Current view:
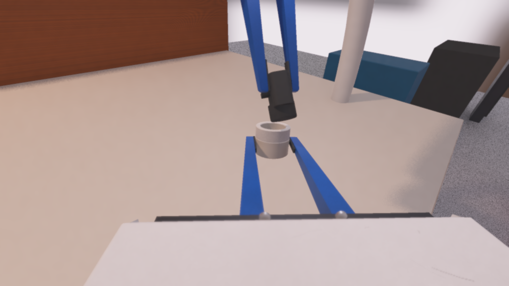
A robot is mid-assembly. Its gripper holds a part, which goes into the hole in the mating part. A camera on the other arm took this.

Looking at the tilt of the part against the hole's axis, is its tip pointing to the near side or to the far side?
Near side

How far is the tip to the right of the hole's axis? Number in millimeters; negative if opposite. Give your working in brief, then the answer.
Tip at [283, 119], hole at [273, 125]
Gap along the axis ≈ 10.3 mm
Pushed straight in, it lands at [282, 132]
Its miss has a component of 10.1 px right
Scale that way ≈ 1.27 px/mm
Offset = 10.1 / 1.27 = 8.0 mm
=> 8.0
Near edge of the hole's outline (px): [272, 129]
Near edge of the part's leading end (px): [282, 117]
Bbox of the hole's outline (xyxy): [260, 122, 285, 129]
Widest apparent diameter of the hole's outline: 25 px
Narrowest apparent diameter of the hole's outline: 7 px
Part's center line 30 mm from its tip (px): [276, 80]
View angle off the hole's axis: 74°
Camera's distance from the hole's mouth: 17.9 cm
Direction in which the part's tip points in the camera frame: [0.18, 0.98, -0.04]
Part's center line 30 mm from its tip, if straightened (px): [287, 77]
